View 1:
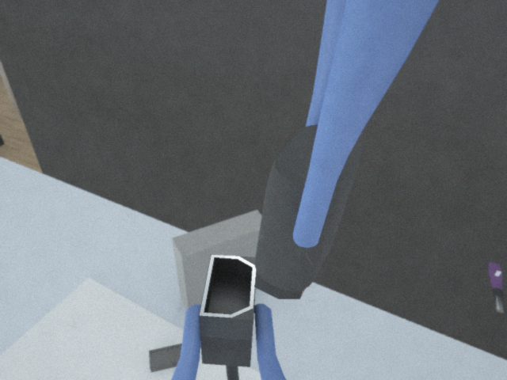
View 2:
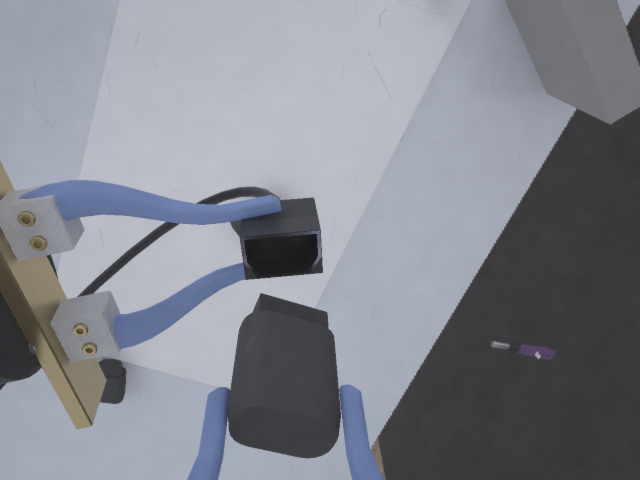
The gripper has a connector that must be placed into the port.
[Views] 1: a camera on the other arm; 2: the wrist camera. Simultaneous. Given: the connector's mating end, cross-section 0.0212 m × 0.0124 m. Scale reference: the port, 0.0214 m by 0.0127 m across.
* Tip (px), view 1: (290, 271)
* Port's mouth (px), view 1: (230, 284)
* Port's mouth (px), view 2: (282, 255)
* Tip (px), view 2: (287, 316)
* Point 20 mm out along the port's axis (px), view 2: (284, 292)
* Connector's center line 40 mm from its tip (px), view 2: (284, 429)
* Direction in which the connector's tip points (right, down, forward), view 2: [-0.04, -0.54, 0.84]
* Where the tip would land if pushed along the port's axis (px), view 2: (286, 302)
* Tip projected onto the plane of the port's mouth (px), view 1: (287, 288)

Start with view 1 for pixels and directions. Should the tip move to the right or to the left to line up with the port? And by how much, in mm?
Left, 17 mm

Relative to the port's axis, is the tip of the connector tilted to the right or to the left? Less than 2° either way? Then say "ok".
Left

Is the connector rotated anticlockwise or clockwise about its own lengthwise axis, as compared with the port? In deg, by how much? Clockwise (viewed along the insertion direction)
Clockwise, 24°

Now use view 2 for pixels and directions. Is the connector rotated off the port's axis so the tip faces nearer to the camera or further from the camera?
Nearer

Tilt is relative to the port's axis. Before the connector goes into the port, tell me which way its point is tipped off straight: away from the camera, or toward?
Toward

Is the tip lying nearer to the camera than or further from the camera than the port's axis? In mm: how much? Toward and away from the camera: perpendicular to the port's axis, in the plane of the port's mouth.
Further, 17 mm

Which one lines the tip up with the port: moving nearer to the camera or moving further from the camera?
Nearer
